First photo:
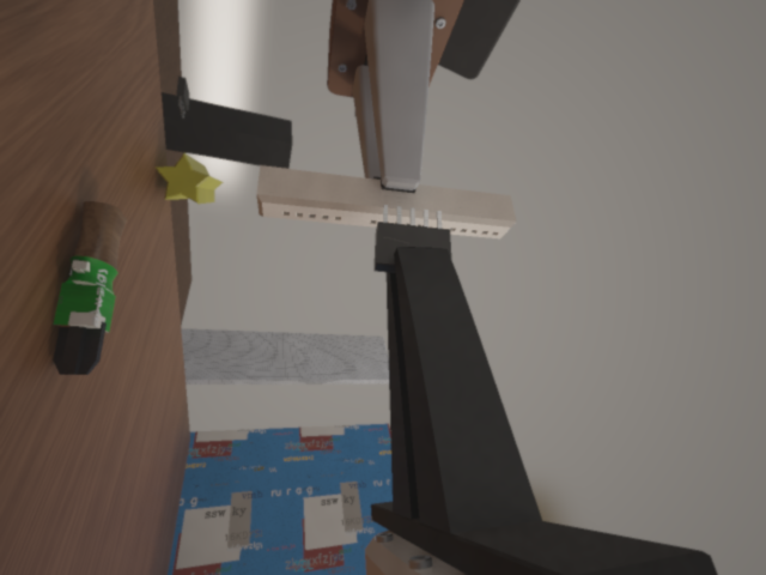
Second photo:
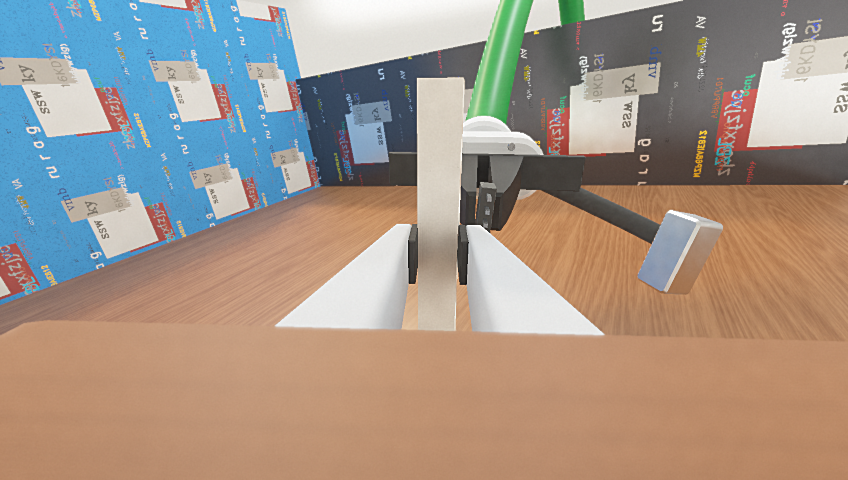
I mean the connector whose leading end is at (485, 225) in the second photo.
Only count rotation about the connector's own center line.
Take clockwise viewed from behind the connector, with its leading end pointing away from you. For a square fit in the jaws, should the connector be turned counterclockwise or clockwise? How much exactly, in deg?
clockwise, 4 degrees
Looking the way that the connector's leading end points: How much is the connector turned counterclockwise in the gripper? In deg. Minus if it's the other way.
4
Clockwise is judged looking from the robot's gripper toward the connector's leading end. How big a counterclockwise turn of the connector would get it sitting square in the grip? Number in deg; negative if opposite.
-4
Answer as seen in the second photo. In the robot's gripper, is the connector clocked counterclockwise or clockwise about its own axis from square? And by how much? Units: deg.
clockwise, 4 degrees
